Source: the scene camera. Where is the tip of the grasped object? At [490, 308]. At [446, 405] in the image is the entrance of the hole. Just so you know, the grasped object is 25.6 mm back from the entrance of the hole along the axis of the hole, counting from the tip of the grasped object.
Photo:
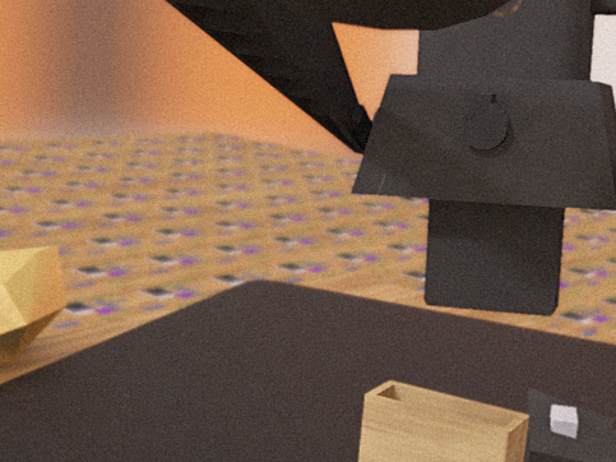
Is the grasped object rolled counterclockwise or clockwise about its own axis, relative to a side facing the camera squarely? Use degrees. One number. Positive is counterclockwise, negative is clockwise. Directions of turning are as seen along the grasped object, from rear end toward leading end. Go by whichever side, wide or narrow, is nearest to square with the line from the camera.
-10
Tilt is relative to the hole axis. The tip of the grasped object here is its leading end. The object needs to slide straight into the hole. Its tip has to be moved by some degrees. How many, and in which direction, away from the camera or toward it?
5 degrees, away from the camera.
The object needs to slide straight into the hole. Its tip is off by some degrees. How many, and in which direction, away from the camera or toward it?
5 degrees, toward the camera.
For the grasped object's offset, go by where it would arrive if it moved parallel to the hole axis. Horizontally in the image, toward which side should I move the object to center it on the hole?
The left.
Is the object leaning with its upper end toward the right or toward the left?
Its upper end is leaning toward the left.
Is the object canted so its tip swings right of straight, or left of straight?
Right
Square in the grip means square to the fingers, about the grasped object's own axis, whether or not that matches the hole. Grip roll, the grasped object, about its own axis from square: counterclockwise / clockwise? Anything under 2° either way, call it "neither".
neither
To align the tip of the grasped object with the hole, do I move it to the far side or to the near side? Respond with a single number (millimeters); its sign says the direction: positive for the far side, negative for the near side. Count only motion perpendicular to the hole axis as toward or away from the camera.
+2.4
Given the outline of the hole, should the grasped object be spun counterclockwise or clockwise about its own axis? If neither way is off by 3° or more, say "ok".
clockwise
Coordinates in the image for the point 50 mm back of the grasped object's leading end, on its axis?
[504, 91]
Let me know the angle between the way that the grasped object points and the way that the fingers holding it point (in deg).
66°
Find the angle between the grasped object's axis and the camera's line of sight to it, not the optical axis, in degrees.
81°
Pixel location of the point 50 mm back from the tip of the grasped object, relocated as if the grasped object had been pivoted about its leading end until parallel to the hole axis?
[517, 92]
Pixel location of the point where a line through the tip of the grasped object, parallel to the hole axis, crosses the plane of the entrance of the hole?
[477, 412]
